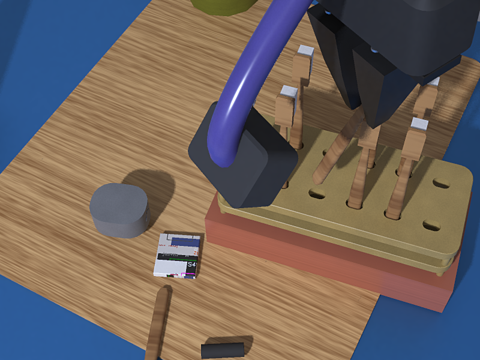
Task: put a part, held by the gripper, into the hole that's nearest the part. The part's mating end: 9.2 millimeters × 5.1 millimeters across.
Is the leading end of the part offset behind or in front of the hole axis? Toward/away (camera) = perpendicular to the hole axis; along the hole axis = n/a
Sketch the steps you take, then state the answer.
Bottom at [315, 181], hole at [317, 193]
Gap along the axis ≈ 25.3 mm
Pushed straight in, it lands at [312, 202]
Its miss has a component of 9.2 px toward the viewer
Scale that way ≈ 1.2 px/mm
Offset = 9.2 / 1.2 = 7.7 mm
Answer: in front

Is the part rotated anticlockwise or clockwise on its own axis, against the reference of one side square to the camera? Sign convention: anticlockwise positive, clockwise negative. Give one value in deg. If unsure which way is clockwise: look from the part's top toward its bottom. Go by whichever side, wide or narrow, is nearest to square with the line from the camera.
-32

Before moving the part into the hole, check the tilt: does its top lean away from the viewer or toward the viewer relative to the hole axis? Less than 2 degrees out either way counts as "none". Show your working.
Bottom at [315, 181]
50 mm back along its center line: [343, 140]
If it were straight, that would be at [321, 134]
The difference has a component of 0.9 px toward the viewer
At about 1.3 px/mm, that's 0.9 / 1.3 = 0.7 mm
Its top leans asin(0.7 / 50) = 1° that way, so its bottom points away from the viewer
Answer: none

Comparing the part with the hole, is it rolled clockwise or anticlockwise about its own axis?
clockwise

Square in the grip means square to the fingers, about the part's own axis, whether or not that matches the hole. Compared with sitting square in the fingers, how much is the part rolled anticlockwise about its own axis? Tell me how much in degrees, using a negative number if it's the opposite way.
-6
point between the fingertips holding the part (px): [366, 113]
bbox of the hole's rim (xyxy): [308, 187, 325, 199]
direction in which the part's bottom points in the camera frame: [-0.24, 0.51, 0.83]
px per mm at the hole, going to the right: 1.4
